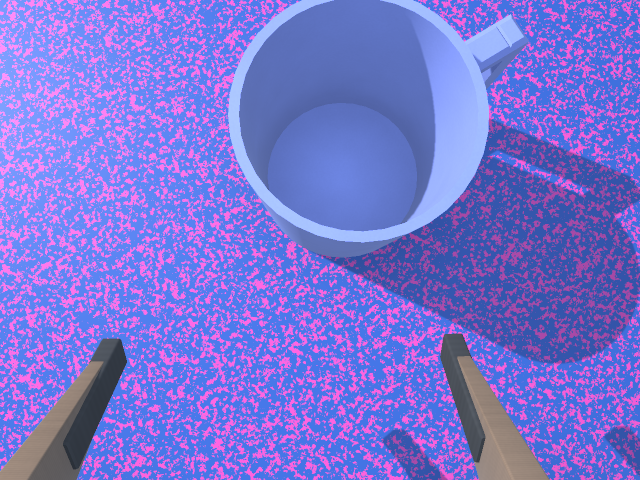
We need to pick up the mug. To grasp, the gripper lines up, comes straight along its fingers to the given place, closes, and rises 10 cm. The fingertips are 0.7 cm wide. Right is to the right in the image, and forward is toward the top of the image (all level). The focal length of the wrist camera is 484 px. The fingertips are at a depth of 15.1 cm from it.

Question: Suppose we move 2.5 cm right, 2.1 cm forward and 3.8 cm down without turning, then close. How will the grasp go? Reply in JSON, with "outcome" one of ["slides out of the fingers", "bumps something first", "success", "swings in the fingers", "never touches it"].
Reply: {"outcome": "never touches it"}

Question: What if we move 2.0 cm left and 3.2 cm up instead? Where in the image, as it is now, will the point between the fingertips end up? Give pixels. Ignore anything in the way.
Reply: [193, 365]

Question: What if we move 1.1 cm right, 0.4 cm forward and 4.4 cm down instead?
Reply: [318, 323]

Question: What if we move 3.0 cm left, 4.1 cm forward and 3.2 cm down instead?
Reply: [211, 228]

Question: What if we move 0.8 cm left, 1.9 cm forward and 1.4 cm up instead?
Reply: [251, 286]

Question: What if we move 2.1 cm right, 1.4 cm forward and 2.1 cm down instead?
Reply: [345, 298]

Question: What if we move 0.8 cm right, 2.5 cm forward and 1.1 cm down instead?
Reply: [309, 269]

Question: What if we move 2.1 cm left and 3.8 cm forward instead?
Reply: [217, 226]

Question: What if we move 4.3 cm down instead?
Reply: [290, 333]
